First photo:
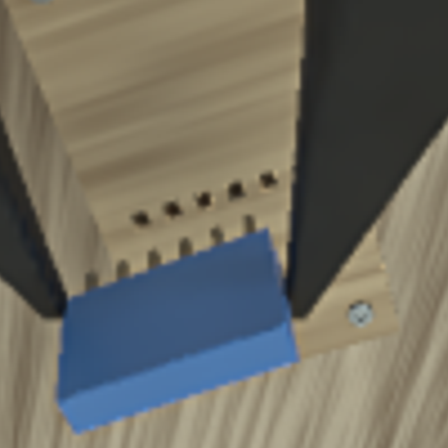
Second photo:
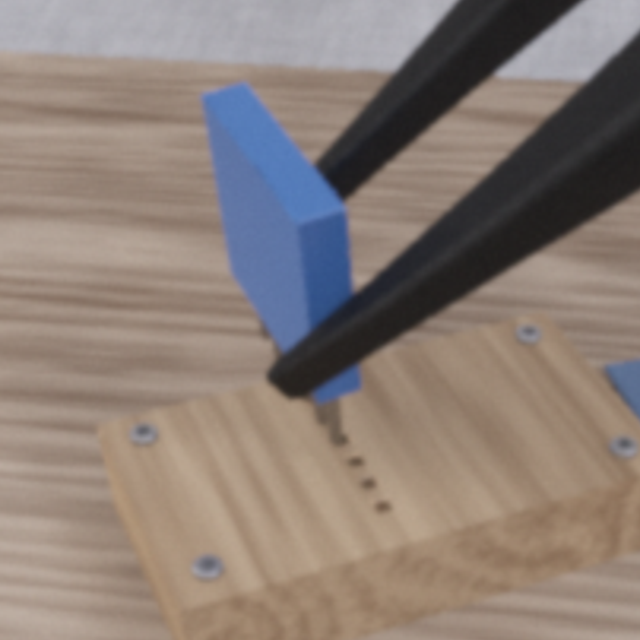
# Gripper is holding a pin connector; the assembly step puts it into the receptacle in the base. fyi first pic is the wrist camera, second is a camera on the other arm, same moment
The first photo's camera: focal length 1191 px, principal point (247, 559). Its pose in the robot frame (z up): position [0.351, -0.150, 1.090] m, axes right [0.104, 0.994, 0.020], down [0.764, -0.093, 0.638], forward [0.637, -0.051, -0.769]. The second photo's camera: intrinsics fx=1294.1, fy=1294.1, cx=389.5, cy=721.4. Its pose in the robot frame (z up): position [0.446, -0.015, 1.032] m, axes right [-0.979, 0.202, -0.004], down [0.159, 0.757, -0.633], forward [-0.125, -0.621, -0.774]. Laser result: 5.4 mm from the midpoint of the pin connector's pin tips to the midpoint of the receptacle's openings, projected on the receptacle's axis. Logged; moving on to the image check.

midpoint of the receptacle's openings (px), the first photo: (219, 195)
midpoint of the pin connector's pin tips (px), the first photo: (170, 248)
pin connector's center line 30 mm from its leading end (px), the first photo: (176, 357)
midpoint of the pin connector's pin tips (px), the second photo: (300, 387)
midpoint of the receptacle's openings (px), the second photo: (348, 449)
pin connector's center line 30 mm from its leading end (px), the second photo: (275, 192)
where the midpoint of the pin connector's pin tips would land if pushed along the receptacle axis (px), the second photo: (302, 418)
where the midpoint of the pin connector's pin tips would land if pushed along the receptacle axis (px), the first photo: (171, 233)
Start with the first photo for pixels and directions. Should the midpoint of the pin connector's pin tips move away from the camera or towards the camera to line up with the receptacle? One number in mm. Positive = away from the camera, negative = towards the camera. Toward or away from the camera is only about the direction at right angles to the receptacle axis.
-6
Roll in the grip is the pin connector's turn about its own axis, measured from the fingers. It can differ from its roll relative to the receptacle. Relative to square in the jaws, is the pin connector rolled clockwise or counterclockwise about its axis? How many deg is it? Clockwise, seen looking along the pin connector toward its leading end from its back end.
counterclockwise, 19°
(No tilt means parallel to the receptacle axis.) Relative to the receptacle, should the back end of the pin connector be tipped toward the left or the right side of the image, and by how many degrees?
Toward the left side, 3 degrees
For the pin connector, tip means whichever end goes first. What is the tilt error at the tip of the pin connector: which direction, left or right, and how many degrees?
Left, 3°
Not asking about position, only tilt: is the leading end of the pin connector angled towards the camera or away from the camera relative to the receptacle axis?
towards
